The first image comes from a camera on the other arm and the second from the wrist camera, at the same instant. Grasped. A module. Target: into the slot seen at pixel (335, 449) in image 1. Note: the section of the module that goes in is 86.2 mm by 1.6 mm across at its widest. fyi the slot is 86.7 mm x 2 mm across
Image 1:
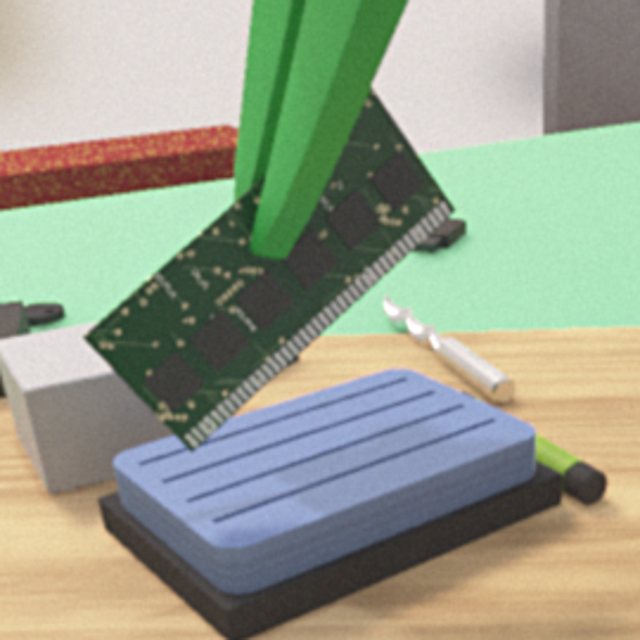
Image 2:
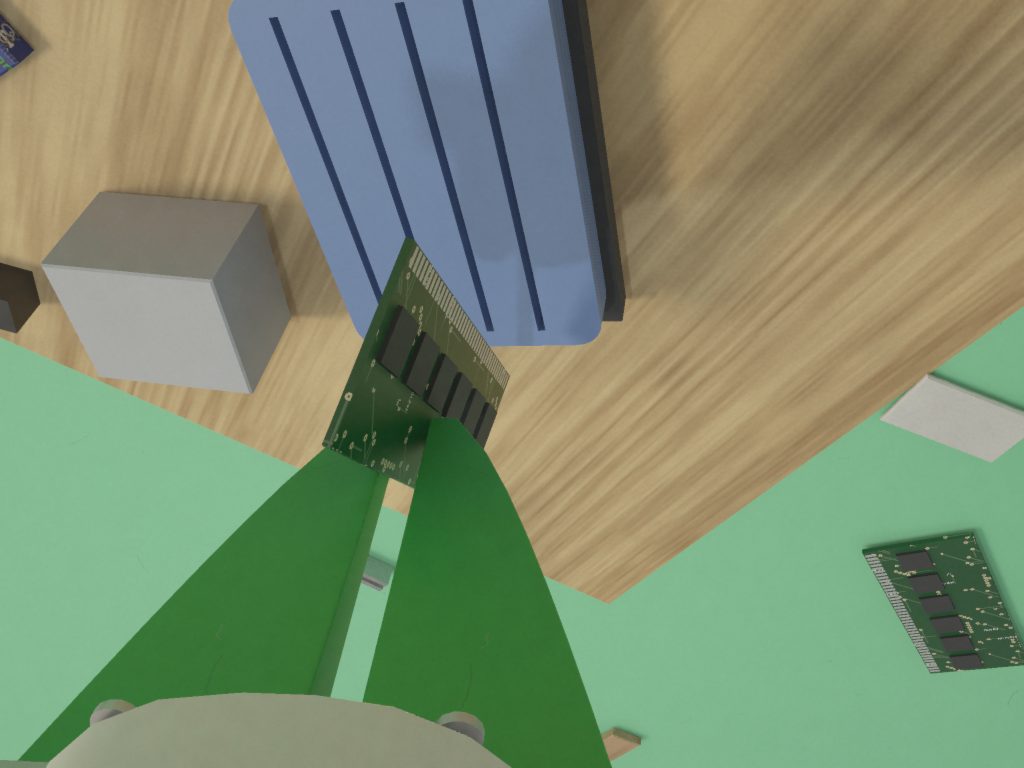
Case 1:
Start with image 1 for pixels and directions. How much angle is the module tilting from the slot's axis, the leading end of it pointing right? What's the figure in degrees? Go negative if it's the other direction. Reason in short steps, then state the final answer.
Leading end at [326, 329]
30 mm back along its center line: [242, 225]
If it were straight, that would be at [313, 199]
The difference has a component of 73.9 px left
At about 4.52 px/mm, that's 73.9 / 4.52 = 16.3 mm
Its back end leans asin(16.3 / 30) = 33° that way, so its leading end points right
So: 33
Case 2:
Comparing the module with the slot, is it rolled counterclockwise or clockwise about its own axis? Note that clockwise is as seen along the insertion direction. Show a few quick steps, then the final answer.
Across its leading end, its midline runs from [197, 446] to [449, 216]
Matched to the slot, that would run from [205, 450] to [436, 217]
So it's rolled about 9° clockwise
So: Clockwise
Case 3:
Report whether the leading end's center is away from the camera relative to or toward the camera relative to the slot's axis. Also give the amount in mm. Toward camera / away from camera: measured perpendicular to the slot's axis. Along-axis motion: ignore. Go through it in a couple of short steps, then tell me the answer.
Image 1: leading end at [326, 329], slot at [335, 449]
Image 2: leading end at [469, 321], slot at [451, 190]
Let g be the gap along the axis, d the offset away from image 1's camera, and s the offset to the right in image 1
s ≈ 0.4 mm
In image 1 it looks 28.4 mm out along the axis: 0.9 g + 0.43 d = 28.4
In image 2 it looks 12.6 mm across the axis (right is positive): -1.0 d = 12.6
Solving: g = 37.6 mm, d = -12.6 mm
So: Toward, 12.6 mm
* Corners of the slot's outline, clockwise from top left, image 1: [191, 497], [456, 405], [461, 407], [195, 500]
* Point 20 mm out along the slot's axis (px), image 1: [329, 378]
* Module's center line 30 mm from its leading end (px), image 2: [415, 462]
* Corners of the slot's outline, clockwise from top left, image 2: [396, 11], [406, 10], [493, 326], [485, 327]
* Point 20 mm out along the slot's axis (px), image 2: [430, 245]
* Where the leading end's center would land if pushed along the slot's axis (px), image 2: [503, 210]
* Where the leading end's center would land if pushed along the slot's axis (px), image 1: [339, 470]
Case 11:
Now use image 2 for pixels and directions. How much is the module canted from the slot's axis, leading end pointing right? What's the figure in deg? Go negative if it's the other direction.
2
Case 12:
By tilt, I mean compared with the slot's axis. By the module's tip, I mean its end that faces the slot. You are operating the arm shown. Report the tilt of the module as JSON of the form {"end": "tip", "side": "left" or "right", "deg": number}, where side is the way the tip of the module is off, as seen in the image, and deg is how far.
{"end": "tip", "side": "right", "deg": 2}
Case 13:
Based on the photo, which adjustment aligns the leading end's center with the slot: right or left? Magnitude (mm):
Left, 12.6 mm
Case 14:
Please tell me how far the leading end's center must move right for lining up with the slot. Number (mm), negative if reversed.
-12.6
